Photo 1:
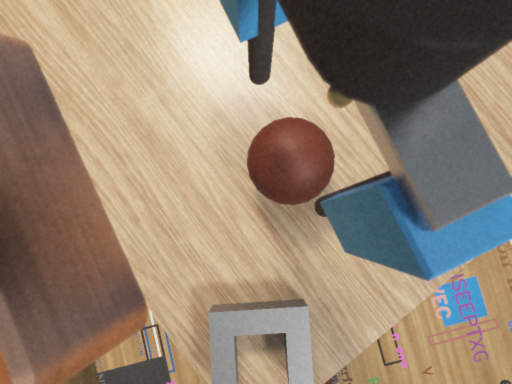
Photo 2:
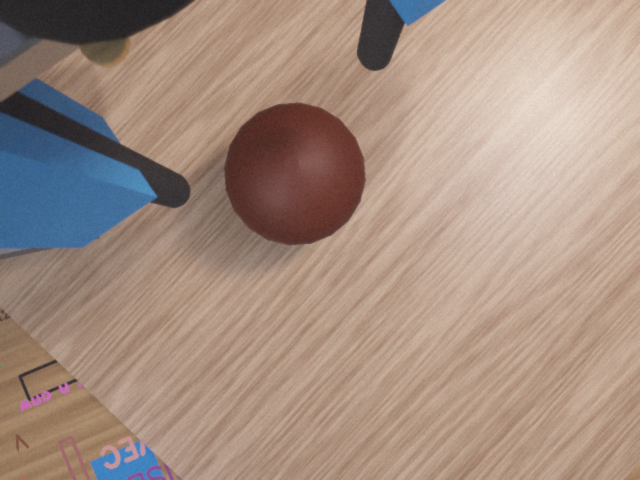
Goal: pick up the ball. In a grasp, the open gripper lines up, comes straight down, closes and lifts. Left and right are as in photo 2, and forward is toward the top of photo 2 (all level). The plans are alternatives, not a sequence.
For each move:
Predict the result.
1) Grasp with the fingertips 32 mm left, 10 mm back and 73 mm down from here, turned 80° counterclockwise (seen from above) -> A finger catches its edge, and pushes it aside.
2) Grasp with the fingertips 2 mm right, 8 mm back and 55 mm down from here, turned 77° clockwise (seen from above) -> It slips out of the fingers as they lift.
